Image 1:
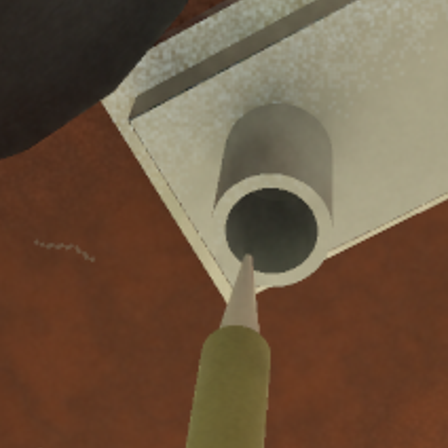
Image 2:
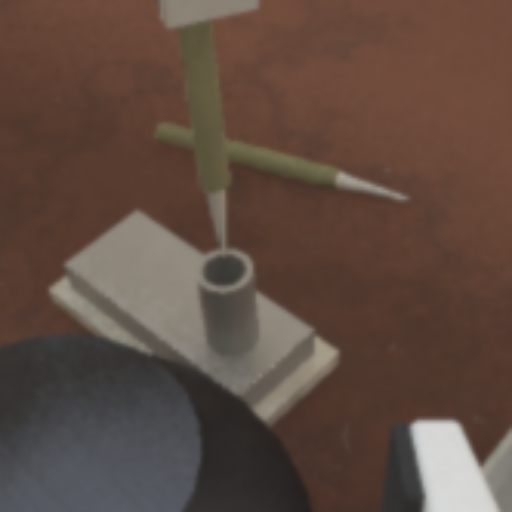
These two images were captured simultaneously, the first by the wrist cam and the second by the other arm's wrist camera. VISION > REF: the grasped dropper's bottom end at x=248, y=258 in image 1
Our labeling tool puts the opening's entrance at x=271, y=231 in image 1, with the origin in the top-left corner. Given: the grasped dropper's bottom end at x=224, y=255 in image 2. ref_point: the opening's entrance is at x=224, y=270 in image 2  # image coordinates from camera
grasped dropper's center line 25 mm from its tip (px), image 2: x=215, y=190
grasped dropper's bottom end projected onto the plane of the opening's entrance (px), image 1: x=251, y=231
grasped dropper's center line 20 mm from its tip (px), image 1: x=239, y=325
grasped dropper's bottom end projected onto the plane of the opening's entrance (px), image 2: x=227, y=276

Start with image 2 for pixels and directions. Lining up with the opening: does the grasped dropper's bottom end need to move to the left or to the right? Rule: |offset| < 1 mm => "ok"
ok

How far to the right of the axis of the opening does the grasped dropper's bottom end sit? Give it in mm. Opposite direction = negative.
0.5
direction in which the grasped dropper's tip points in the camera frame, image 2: [0.09, 0.69, 0.71]
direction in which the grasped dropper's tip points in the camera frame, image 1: [0.02, -0.42, 0.91]

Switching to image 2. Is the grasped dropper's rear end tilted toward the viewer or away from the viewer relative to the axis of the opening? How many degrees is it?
0.0°

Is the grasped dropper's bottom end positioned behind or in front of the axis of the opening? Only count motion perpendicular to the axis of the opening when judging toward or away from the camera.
in front
